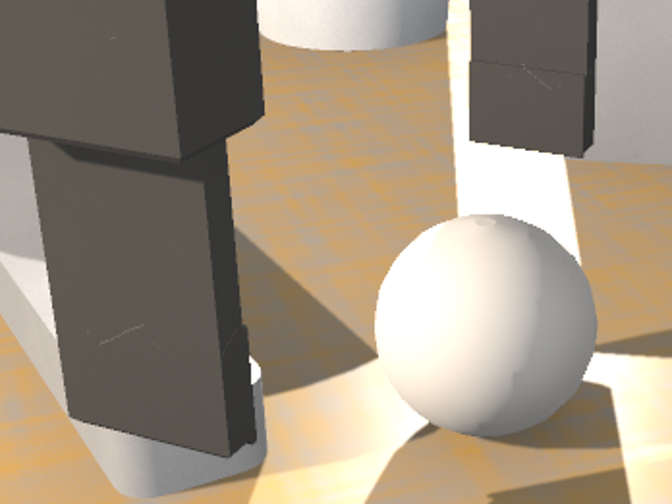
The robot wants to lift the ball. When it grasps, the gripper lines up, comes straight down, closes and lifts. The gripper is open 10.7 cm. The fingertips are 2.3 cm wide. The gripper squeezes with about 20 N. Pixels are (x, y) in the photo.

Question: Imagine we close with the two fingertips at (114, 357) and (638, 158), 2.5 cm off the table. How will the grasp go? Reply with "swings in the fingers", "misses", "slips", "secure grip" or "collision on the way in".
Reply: slips
